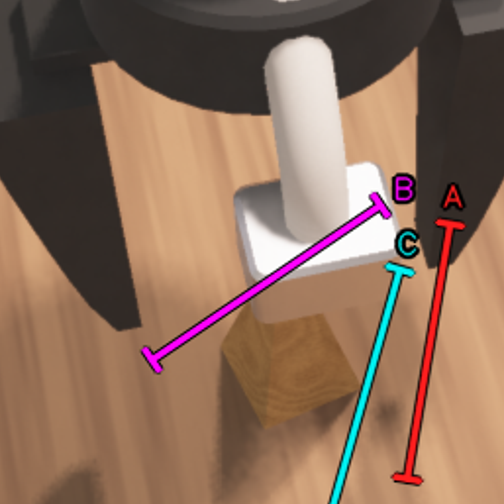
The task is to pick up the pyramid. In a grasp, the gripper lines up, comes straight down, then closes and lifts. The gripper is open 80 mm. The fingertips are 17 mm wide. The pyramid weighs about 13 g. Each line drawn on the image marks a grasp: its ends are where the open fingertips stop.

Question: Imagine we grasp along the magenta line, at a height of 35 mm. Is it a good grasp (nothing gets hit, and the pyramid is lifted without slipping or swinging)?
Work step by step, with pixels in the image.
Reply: Open fingertips: [151, 359] and [380, 205]
Way in: clear.
The fingers overlap it by 20 mm from their tips.
Width at the pads: 15 mm
Once gripped, the pads press on it about 15° from head-on.
Weight: about 13 g
Center of mass: [288, 337], 4 mm horizontally from the middle of where it's gripped
The pads can hold that.
Answer: Yes
